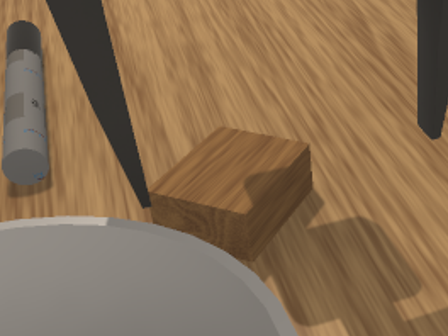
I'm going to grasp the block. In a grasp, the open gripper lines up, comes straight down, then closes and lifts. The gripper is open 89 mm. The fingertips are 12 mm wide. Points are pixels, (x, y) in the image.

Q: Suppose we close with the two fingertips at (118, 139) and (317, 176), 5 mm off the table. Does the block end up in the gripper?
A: No.
